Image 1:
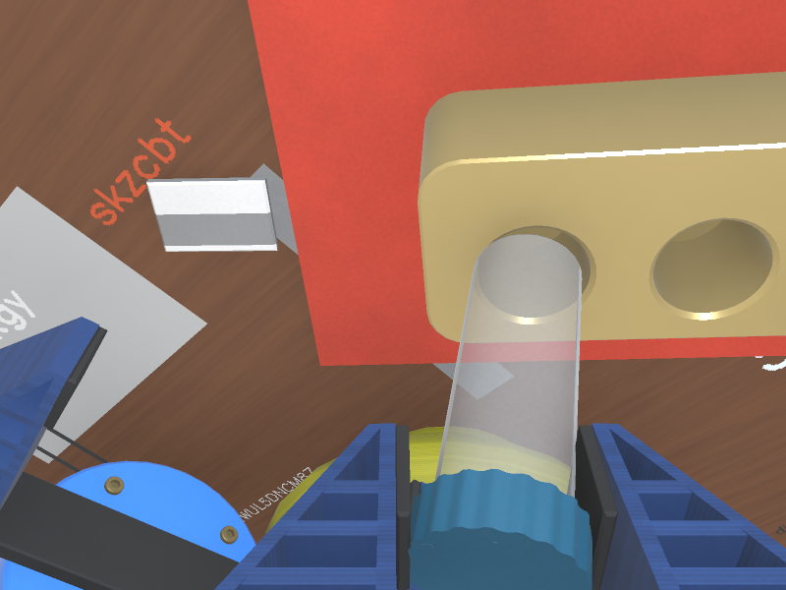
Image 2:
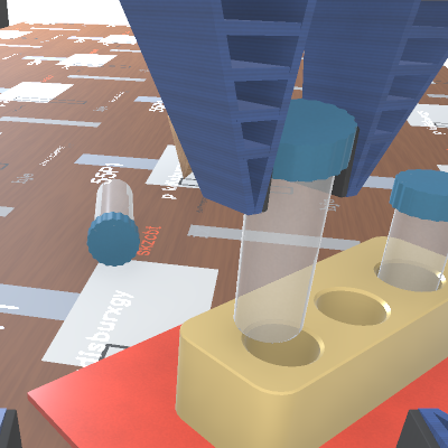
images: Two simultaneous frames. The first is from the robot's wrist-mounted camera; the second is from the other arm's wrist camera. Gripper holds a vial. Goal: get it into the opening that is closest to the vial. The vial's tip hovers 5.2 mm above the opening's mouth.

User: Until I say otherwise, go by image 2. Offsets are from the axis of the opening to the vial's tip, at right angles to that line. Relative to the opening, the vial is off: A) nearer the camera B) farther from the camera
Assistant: B
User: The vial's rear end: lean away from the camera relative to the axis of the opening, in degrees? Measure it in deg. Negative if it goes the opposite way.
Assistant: -10
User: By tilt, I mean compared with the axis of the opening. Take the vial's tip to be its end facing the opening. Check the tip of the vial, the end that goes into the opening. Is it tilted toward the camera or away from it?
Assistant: Away from it
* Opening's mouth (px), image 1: (534, 277)
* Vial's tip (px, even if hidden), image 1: (527, 272)
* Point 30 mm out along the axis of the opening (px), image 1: (547, 385)
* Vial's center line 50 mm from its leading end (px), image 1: (501, 508)
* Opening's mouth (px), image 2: (282, 341)
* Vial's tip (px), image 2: (267, 321)
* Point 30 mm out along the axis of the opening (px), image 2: (298, 248)
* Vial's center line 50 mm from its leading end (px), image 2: (292, 163)
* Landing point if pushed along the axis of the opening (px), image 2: (265, 336)
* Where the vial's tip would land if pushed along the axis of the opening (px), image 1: (525, 256)
